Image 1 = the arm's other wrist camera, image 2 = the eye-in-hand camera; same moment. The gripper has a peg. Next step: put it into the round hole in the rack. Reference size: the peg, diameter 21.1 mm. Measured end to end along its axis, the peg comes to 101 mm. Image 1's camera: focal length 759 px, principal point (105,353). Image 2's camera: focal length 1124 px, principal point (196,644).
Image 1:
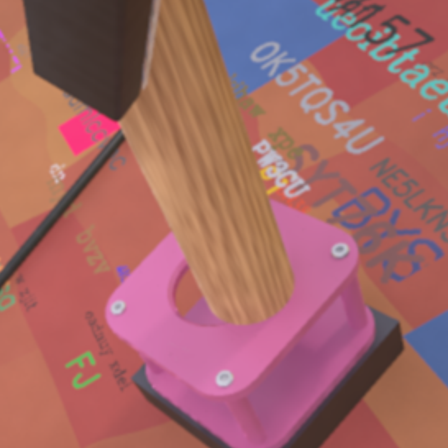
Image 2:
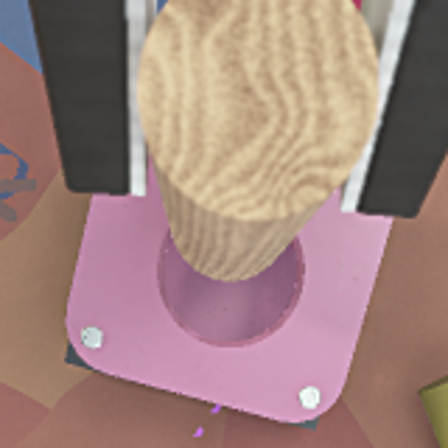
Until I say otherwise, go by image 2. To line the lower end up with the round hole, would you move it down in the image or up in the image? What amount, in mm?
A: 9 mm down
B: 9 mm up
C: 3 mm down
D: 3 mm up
A
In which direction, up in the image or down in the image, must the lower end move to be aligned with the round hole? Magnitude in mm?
Down, 9 mm
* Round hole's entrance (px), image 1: (217,281)
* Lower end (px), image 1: (250,288)
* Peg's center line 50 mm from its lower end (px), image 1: (185,129)
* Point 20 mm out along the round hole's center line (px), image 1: (192,229)
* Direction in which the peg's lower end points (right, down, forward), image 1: [0.39, 0.53, 0.76]
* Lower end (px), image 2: (230,217)
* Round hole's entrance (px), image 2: (230,271)
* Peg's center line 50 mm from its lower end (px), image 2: (239,176)
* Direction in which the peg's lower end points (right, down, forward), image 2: [0.01, -0.26, 0.97]
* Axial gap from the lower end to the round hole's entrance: 0 mm
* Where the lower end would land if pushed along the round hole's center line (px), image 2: (230,217)
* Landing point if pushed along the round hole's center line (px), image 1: (250,288)
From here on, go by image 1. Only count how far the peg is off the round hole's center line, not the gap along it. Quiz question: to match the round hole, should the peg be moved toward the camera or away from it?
Away from it
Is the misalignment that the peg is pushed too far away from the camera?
No
